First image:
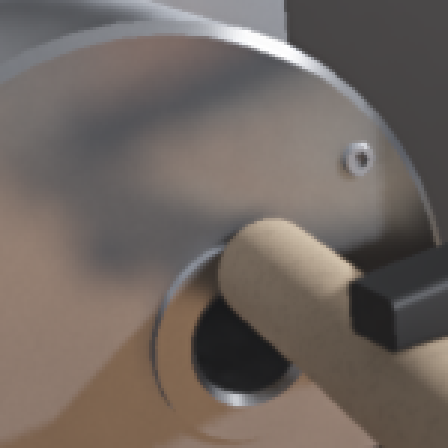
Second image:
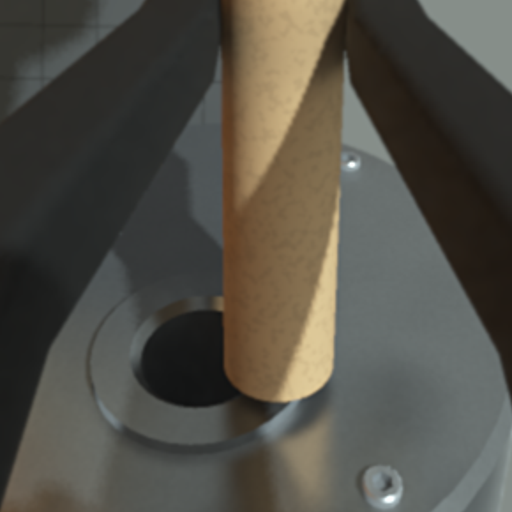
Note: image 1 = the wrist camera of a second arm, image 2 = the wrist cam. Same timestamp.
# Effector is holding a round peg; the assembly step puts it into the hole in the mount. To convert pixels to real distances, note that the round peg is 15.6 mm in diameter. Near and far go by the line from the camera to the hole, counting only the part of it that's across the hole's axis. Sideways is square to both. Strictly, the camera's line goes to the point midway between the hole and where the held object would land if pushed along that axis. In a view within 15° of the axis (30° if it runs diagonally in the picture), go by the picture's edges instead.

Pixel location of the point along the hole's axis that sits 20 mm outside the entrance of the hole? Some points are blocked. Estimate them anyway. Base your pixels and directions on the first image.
(313, 383)
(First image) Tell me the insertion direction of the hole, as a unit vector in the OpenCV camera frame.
[-0.46, -0.30, 0.84]
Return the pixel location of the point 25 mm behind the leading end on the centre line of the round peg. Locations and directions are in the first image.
(330, 321)
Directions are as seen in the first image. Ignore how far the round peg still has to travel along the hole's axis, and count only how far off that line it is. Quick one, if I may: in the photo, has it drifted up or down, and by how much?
Up, 10 mm
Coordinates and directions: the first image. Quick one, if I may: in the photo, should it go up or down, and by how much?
Down, 10 mm
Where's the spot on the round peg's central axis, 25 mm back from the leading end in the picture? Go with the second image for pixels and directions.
(280, 207)
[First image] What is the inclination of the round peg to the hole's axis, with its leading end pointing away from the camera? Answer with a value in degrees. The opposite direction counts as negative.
4
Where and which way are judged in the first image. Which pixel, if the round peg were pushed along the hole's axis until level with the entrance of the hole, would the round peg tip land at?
(265, 268)
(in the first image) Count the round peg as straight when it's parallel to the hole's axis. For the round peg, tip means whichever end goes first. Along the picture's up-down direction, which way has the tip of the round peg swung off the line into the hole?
Upward
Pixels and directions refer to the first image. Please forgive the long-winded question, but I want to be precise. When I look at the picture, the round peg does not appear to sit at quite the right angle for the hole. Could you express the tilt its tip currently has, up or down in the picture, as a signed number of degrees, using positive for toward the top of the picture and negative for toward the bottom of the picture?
+4°
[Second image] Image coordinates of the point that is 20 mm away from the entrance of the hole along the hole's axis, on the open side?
(199, 238)
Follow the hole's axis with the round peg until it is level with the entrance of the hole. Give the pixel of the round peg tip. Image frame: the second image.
(278, 364)
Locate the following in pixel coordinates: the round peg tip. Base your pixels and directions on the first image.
(267, 269)
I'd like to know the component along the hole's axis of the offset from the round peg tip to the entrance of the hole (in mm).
1
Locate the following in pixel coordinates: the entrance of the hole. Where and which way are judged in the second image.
(202, 347)
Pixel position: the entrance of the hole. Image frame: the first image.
(253, 341)
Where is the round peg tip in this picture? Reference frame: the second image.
(278, 360)
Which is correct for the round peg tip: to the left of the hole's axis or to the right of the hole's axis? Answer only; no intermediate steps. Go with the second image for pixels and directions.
Right
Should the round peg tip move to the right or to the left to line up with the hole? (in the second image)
Left
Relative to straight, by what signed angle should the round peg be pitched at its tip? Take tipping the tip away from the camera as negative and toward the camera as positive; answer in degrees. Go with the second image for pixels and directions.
-6°
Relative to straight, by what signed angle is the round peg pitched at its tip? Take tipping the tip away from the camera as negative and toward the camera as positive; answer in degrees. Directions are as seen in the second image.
+6°
